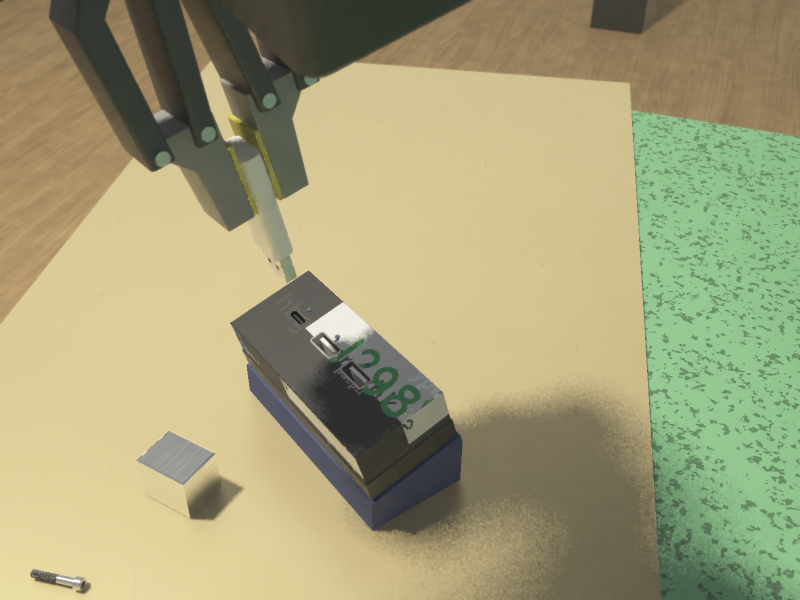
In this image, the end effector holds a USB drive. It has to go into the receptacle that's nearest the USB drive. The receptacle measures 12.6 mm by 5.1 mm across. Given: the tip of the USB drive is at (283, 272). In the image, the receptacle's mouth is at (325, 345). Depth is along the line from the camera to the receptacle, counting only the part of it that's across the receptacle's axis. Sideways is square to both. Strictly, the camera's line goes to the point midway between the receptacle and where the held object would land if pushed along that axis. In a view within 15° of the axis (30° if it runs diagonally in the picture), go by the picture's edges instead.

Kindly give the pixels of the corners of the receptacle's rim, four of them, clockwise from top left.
(311, 340), (322, 332), (340, 350), (329, 358)
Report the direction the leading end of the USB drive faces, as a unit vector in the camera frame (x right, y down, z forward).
[0.16, 0.69, 0.70]
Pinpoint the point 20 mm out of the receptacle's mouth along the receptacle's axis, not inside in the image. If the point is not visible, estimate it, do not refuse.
(311, 309)
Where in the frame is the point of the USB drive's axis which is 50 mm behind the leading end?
(242, 157)
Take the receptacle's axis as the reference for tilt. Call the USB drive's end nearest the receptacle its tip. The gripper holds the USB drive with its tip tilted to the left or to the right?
The tip is tilted to the left.
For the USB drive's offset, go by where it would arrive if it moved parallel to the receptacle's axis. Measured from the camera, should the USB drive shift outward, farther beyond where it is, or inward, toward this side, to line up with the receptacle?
Inward
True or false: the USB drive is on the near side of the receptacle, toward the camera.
False
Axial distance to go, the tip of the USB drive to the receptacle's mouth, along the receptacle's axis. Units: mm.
39 mm
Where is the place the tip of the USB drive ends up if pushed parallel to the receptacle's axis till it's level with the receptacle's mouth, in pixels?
(313, 343)
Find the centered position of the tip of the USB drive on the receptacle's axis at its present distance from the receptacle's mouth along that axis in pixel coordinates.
(296, 273)
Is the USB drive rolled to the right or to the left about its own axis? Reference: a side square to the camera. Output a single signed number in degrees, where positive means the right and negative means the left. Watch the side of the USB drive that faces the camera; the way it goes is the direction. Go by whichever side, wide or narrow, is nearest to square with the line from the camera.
+20
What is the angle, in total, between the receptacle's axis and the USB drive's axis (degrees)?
3°
